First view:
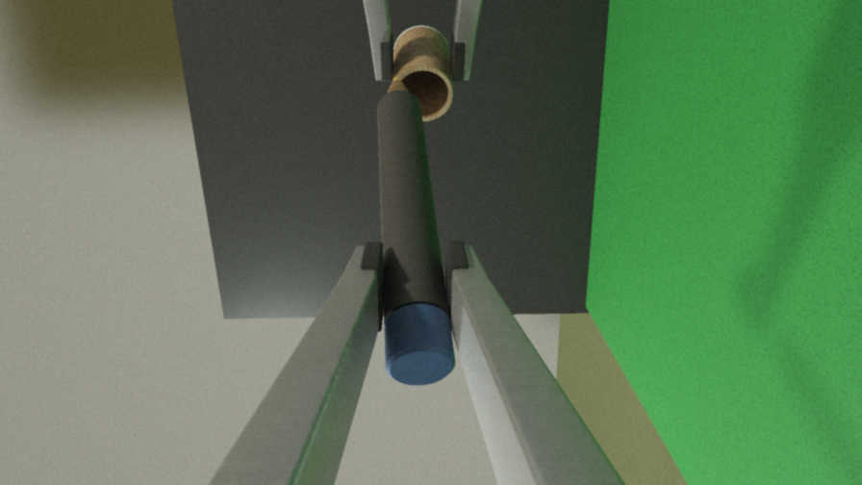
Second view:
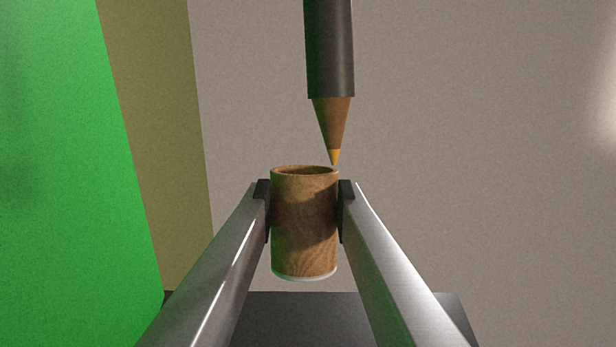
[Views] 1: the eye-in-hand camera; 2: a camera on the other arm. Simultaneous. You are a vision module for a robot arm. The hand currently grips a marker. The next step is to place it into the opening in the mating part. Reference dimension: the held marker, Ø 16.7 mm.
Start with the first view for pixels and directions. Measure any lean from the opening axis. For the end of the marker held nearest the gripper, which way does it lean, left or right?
right
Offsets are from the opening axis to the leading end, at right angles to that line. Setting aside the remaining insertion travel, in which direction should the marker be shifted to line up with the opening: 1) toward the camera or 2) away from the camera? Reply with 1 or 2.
2
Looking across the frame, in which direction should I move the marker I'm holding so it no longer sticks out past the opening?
To the right.
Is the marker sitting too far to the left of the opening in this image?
Yes
